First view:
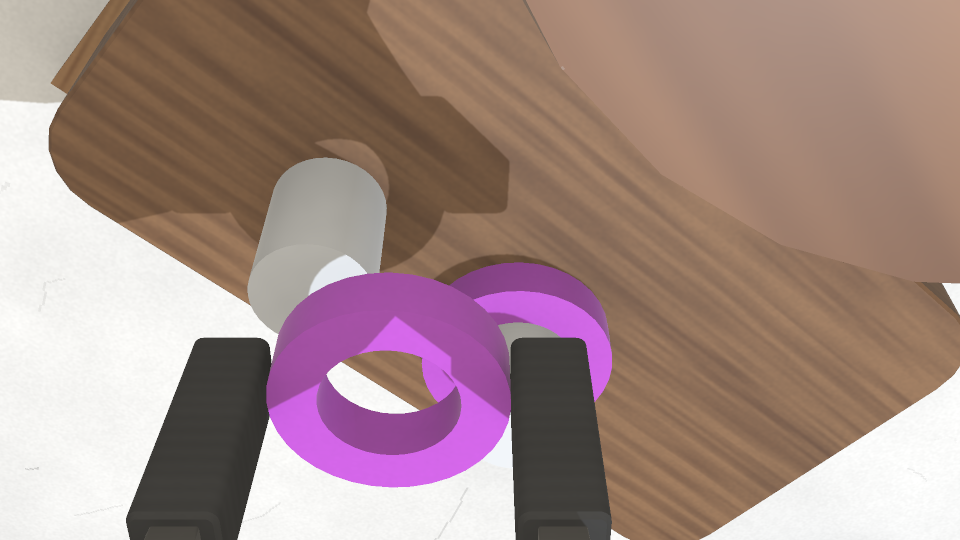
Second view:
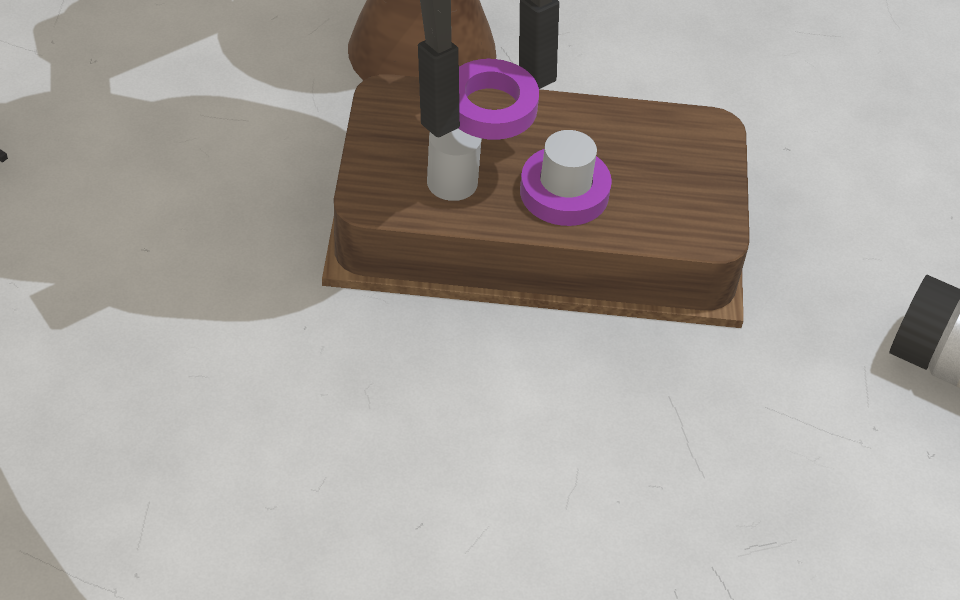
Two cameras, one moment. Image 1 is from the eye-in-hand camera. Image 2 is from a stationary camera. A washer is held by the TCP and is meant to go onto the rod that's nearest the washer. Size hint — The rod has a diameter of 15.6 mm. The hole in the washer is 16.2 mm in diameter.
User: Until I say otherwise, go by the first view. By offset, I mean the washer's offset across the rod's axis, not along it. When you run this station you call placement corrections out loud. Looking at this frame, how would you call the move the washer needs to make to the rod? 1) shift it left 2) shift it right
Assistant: 1

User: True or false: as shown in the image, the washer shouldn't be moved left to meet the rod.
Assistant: False

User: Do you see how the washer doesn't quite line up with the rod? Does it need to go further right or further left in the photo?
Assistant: It needs to go further left.

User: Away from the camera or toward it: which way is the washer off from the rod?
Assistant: away
